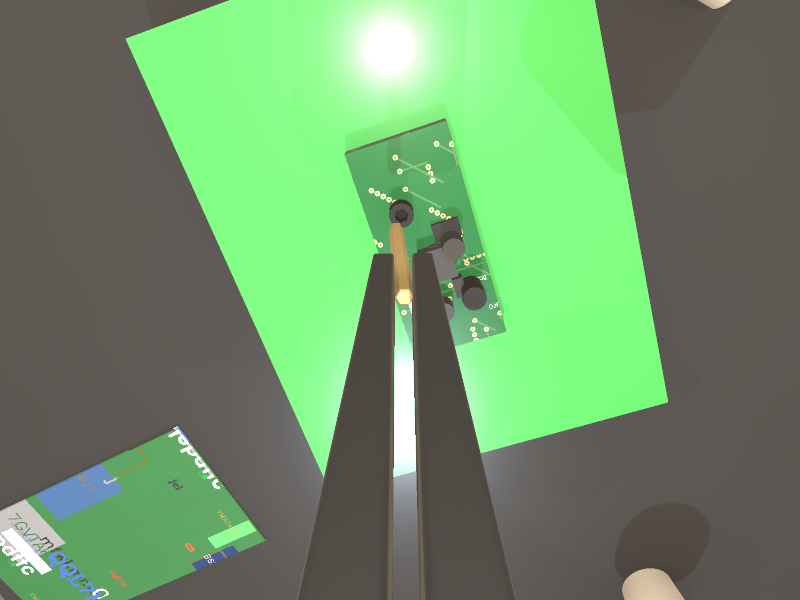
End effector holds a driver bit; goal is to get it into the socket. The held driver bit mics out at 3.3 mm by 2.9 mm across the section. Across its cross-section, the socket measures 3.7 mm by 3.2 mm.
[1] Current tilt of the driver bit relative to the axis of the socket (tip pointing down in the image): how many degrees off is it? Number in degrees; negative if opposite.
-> -1
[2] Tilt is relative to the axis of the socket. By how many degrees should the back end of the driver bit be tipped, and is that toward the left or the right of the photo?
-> 2°, toward the left.
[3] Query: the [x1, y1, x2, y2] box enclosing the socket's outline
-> [394, 209, 408, 222]
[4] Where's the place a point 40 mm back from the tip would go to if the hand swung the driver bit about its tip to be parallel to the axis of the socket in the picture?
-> x=396, y=288
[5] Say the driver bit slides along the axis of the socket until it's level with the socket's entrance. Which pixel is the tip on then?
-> x=395, y=217
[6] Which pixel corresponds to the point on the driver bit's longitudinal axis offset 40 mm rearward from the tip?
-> x=403, y=291
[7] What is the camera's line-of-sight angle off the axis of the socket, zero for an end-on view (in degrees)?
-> 14 degrees
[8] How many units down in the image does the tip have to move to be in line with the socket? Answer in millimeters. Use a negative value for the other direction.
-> -0.4
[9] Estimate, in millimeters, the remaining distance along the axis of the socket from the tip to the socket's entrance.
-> Can't tell exactly when looking along the axis: roughly 0 to 14 mm. A look from the side would settle it.
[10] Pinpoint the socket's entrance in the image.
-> x=401, y=215
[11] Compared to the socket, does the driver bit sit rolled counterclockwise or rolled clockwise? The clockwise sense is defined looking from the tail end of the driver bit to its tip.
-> Clockwise
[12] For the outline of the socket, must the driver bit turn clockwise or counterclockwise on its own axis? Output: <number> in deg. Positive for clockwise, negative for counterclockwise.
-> -17
